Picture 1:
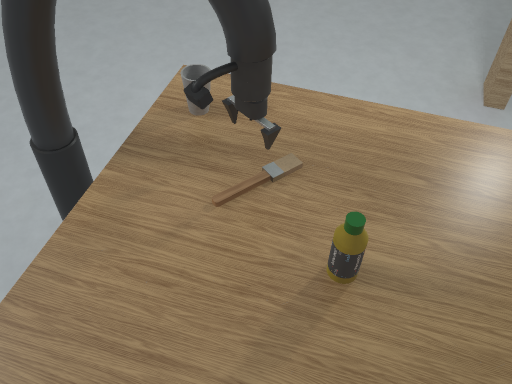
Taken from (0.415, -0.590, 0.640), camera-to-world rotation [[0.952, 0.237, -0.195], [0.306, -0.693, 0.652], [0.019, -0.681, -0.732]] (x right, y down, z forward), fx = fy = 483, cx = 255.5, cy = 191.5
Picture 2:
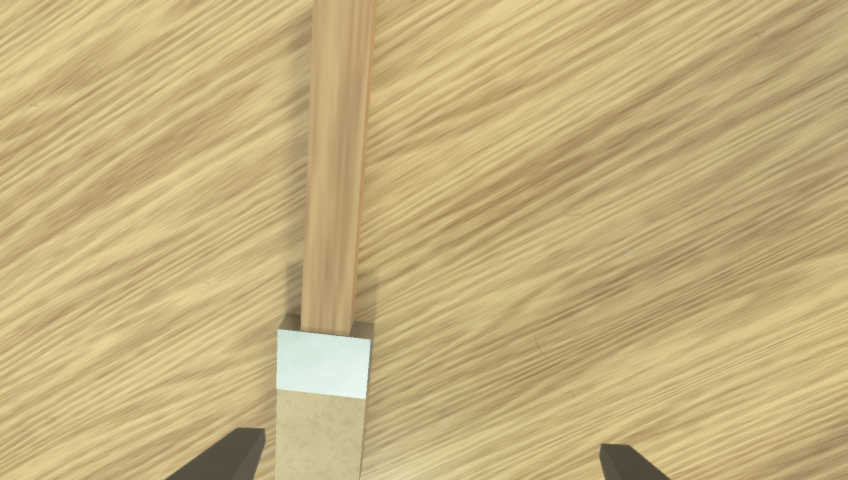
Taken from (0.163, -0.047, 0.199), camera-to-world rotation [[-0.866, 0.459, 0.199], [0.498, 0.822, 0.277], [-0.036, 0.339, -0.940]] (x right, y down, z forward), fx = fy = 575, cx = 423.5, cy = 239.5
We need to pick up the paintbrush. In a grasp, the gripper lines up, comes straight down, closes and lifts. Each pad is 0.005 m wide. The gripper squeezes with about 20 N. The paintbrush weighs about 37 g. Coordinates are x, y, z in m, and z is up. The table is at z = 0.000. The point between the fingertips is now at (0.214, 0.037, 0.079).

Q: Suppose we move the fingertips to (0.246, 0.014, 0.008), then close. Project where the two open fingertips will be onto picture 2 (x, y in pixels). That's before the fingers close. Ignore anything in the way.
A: (214, 298) and (443, 307)

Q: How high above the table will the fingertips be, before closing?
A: 0.008 m

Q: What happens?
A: It's held firmly, and lifts cleanly.

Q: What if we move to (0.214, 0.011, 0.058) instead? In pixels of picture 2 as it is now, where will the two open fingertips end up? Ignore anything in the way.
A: (233, 315) and (539, 328)

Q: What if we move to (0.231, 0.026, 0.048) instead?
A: (230, 365) and (507, 376)

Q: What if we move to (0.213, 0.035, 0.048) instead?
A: (294, 361) and (573, 373)
